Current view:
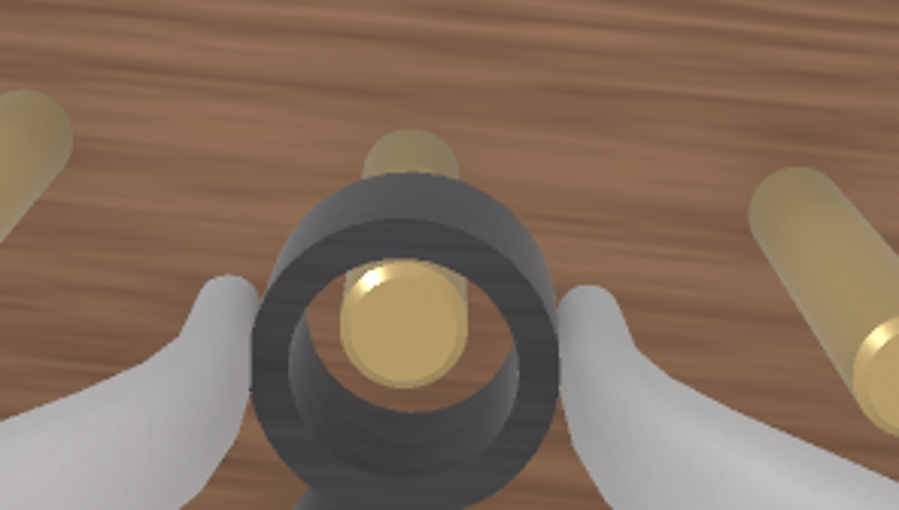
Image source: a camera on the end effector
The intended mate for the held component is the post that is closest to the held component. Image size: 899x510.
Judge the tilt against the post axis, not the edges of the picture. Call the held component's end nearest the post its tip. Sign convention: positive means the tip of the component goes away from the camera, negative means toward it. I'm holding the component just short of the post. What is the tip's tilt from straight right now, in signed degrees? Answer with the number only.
-2.8

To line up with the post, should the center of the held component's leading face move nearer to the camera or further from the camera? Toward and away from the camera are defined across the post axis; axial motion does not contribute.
Further

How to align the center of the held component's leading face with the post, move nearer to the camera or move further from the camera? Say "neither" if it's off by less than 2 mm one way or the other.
Further

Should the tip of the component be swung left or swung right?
It should be swung left.
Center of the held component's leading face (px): [411, 310]
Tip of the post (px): [403, 329]
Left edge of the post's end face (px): [350, 327]
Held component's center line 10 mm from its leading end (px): [405, 355]
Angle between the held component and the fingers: 7.0 deg
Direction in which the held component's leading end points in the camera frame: [0.05, -0.12, 0.99]
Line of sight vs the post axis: 19.5 deg
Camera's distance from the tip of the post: 19.5 cm
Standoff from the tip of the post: 29.1 mm
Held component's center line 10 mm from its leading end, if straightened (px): [410, 350]
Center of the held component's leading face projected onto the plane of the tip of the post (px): [415, 219]
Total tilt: 3.7 deg
